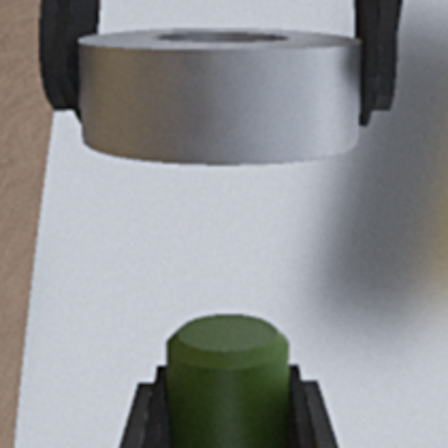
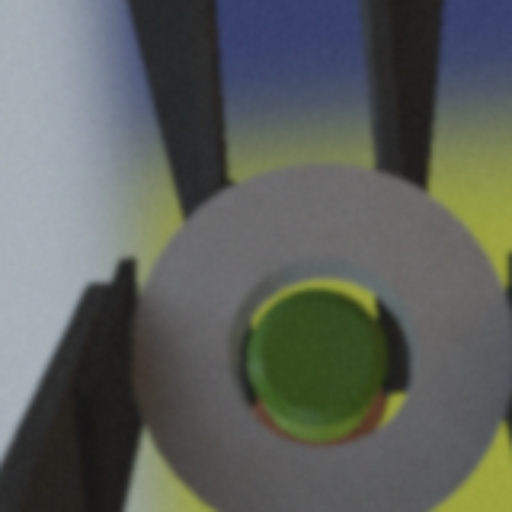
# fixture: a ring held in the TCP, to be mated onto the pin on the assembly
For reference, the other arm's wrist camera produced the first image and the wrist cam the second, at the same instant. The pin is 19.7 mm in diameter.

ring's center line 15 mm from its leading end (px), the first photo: [220, 38]
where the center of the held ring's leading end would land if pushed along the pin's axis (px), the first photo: [222, 321]
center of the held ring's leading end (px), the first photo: [219, 137]
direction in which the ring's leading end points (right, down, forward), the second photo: [0.04, 0.13, 0.99]
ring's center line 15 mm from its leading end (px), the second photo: [322, 351]
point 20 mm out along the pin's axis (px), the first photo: [225, 208]
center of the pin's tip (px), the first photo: [227, 331]
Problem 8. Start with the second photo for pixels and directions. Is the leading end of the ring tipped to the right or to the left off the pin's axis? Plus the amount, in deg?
right, 1 deg
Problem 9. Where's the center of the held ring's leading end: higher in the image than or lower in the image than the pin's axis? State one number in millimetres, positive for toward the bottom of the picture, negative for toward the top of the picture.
4
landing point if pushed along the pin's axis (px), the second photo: [324, 385]
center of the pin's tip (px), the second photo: [317, 355]
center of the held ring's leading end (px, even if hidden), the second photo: [325, 364]
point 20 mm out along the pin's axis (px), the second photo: [316, 339]
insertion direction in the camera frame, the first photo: [0.02, 0.88, 0.47]
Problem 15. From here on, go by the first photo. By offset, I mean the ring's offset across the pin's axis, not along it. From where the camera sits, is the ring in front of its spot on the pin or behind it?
behind
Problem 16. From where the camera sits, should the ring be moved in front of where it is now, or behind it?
in front
